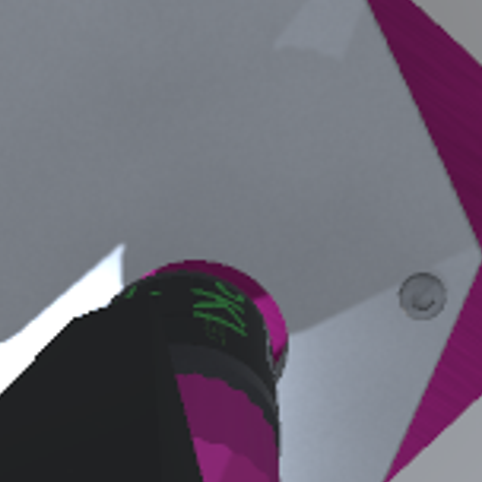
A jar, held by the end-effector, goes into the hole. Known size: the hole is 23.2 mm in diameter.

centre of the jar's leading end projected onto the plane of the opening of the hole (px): (186, 316)
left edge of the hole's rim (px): (108, 330)
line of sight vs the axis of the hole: 25 degrees
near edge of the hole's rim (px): (211, 261)
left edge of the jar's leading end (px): (109, 334)
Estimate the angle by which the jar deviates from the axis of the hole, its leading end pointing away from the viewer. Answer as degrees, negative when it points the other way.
-4
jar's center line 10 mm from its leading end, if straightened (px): (175, 379)
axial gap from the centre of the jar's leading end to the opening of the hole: 0.84 cm
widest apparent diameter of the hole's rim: 180 px
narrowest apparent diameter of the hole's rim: 163 px
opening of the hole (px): (197, 344)
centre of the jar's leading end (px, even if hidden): (181, 343)
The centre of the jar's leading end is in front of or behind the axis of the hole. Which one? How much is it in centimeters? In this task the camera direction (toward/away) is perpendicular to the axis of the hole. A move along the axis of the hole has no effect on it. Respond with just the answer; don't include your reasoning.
in front, 0.37 cm
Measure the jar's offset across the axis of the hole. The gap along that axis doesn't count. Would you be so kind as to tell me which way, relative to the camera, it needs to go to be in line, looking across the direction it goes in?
Away from the camera
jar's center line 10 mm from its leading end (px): (180, 385)
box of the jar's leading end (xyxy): [109, 278, 253, 404]
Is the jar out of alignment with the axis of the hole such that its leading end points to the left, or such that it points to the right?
left
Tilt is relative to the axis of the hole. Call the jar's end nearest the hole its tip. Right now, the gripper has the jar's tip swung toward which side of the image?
Left
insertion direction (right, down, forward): [0.08, -0.37, 0.93]
